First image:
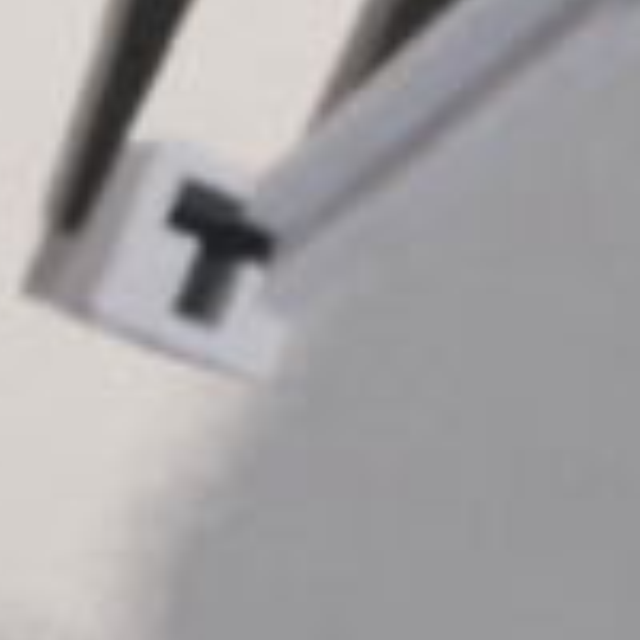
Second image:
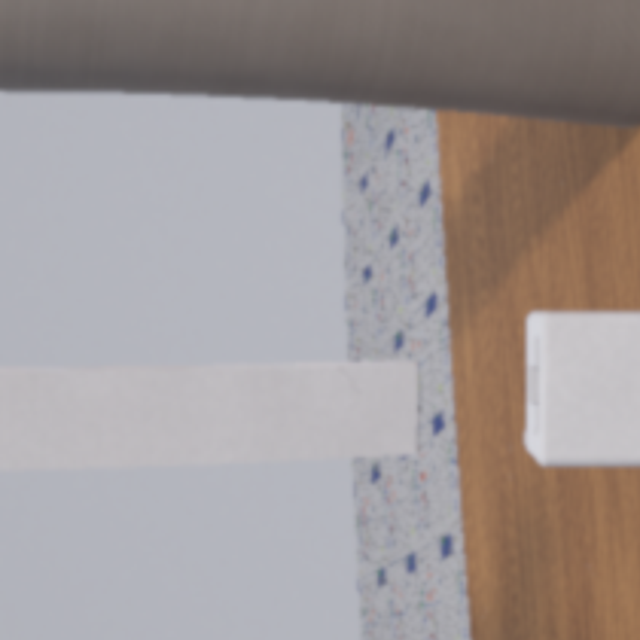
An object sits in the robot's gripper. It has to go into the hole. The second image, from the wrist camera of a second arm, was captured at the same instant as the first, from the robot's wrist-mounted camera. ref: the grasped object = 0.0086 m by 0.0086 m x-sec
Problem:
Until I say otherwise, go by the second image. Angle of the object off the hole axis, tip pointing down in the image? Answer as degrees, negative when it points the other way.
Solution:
-2.7
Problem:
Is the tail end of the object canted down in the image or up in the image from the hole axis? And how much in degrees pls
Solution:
down, 2.7°
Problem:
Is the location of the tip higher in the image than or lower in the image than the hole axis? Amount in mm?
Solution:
lower, 1.8 mm
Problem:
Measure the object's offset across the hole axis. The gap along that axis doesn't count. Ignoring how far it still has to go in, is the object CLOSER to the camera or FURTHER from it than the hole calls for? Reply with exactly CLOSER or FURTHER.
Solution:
CLOSER
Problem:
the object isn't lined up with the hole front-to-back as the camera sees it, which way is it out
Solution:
forward, toward the camera
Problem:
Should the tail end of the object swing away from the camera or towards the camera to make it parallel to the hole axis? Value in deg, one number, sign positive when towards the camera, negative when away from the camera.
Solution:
-20.4
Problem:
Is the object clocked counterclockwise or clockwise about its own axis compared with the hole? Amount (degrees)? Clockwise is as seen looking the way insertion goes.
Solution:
clockwise, 4.6°
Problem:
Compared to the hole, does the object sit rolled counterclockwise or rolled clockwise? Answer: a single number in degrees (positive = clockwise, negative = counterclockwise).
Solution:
4.6
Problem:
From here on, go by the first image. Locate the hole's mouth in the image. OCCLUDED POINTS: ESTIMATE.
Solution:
(219, 261)
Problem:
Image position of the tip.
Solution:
(287, 262)
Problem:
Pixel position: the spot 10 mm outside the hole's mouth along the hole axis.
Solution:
(250, 264)
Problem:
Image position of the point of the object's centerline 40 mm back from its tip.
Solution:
(559, 46)
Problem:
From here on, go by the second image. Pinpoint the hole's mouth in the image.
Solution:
(533, 385)
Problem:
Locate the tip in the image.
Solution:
(404, 402)
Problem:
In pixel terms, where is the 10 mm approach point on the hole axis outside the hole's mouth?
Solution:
(432, 384)
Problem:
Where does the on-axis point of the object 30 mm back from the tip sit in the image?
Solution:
(95, 412)
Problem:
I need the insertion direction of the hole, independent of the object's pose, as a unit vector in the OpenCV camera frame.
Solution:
[0.99, 0.02, 0.10]
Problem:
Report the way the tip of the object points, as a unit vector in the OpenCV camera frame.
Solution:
[0.90, 0.01, 0.44]
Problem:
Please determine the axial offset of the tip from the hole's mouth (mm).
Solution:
12.7 mm
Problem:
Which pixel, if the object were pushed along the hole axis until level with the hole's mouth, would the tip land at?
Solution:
(534, 404)
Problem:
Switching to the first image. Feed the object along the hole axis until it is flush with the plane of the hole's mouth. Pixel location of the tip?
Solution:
(246, 258)
